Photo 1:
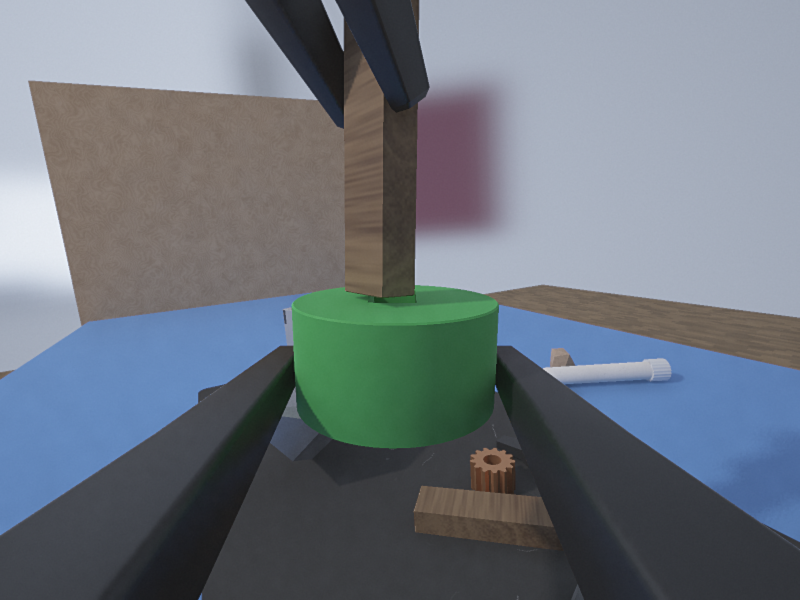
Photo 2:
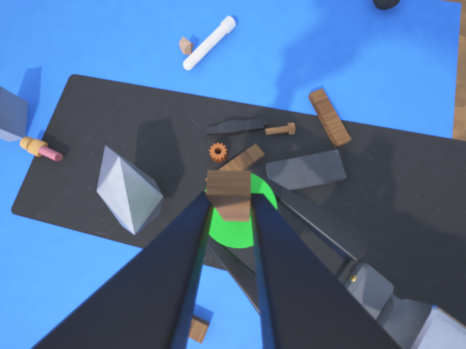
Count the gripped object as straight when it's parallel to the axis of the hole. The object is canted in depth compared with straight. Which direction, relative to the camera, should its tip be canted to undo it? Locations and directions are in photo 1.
Away from the camera

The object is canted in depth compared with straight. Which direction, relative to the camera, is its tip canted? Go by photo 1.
Toward the camera

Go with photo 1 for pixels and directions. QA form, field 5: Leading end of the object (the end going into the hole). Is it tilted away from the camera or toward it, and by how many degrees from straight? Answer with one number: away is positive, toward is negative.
-3.2°

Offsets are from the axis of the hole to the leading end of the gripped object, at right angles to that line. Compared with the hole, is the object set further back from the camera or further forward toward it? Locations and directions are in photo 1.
Further forward

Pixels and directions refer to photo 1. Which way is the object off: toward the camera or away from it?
Toward the camera, 6.8 mm.

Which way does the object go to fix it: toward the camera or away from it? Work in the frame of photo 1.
Away from the camera, 6.8 mm.

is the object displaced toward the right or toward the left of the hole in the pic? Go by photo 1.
toward the left

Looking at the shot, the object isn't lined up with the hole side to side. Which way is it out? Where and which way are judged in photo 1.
Left

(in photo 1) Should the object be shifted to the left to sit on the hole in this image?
No
